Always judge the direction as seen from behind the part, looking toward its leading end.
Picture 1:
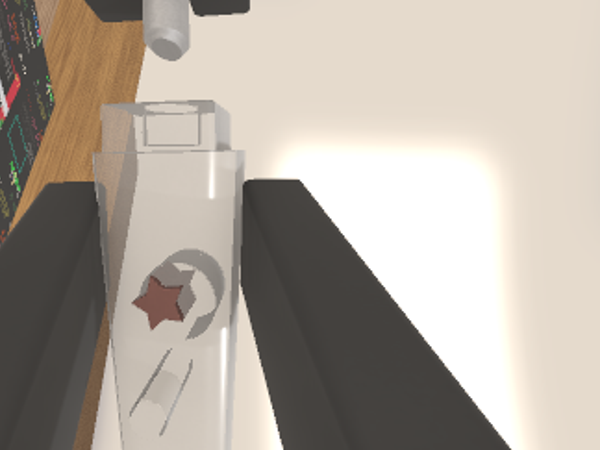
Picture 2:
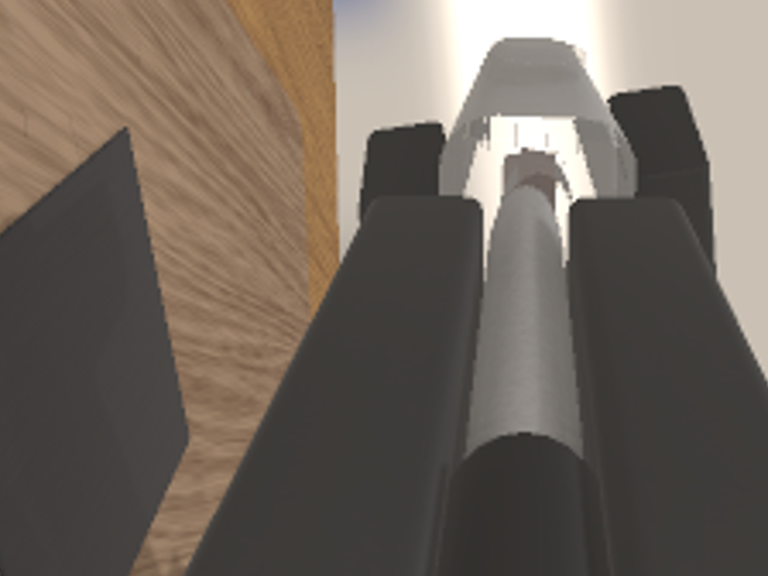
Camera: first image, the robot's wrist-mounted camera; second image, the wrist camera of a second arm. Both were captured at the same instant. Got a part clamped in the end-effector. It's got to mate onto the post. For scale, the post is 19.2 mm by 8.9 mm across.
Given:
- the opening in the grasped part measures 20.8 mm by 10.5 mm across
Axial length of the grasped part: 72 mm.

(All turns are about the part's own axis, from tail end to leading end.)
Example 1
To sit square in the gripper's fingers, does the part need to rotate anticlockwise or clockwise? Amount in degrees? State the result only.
clockwise, 11.3 degrees
